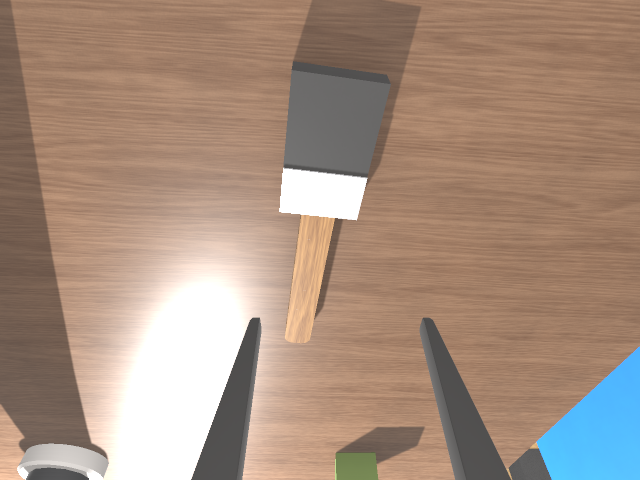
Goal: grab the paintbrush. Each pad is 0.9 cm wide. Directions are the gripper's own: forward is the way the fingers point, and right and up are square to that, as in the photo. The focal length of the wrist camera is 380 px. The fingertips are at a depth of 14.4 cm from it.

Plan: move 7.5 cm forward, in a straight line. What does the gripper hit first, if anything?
Nothing
